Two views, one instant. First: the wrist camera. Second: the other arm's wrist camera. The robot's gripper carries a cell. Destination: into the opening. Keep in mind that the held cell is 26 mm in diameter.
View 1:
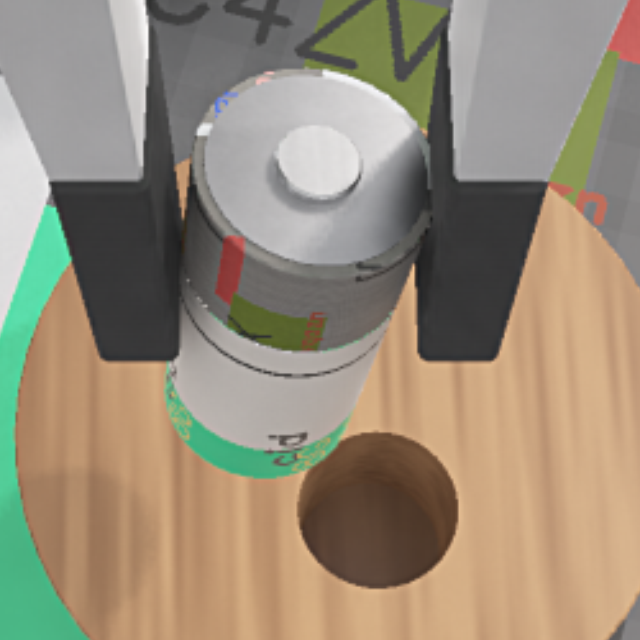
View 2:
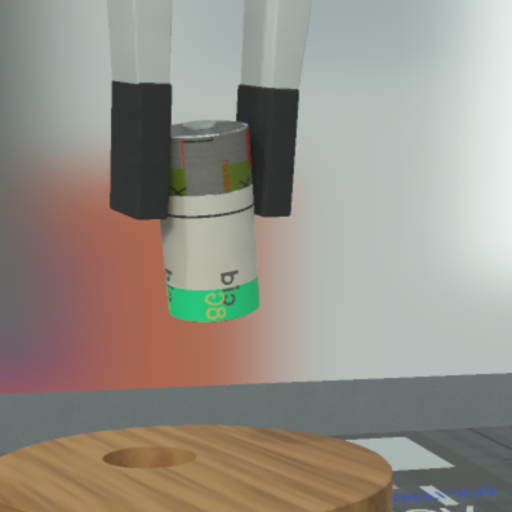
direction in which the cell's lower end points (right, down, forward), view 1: [-0.15, 0.35, 0.92]
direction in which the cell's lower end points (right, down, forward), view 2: [0.07, 0.91, 0.41]
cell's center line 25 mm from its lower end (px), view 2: [207, 221]
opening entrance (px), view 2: [149, 457]
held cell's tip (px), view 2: [214, 308]

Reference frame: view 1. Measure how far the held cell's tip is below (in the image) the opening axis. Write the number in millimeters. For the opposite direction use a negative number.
-5.9
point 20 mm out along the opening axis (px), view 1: [384, 478]
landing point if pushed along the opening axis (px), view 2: [216, 453]
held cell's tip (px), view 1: [258, 393]
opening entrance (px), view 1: [377, 509]
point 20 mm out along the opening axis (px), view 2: [147, 388]
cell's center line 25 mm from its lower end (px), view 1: [283, 297]

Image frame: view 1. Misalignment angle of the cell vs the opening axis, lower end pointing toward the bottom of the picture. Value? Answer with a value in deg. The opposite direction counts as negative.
9

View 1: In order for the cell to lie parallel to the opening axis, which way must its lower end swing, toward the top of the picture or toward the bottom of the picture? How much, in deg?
9 degrees up

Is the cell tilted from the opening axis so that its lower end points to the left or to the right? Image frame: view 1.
left

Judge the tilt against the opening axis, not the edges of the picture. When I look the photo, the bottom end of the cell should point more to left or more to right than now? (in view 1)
right
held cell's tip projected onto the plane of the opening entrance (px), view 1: [267, 475]

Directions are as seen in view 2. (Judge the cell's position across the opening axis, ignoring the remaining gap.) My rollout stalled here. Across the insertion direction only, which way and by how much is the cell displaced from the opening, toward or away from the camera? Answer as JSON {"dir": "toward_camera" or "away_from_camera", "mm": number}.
{"dir": "away_from_camera", "mm": 2.4}

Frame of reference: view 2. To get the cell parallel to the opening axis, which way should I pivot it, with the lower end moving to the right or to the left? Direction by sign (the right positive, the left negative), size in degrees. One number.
-4
